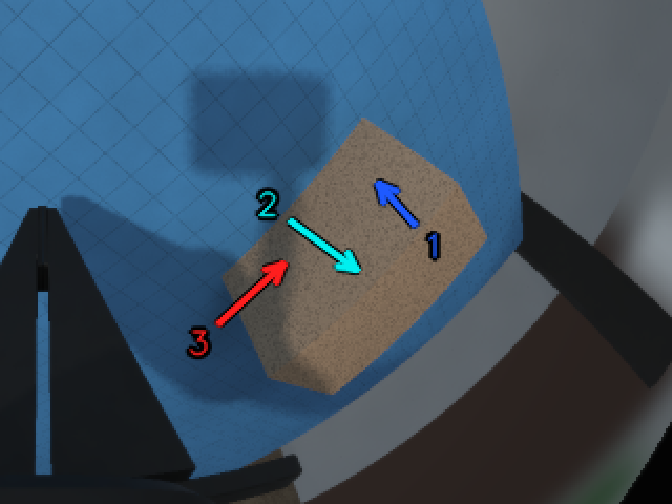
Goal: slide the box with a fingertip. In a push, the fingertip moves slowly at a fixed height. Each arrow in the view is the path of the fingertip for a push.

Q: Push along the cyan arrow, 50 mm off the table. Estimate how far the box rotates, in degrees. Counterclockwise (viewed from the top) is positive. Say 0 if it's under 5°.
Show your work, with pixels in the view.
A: The push goes from (291, 221) to (356, 269).
In the view, it goes mostly right.
The center of mass is at (356, 263). Projected to the push's height, it's at (369, 279).
The push's line passes through the center of mass.
Pushing right, through the center of mass, slides it with almost no turn.
Answer: 0
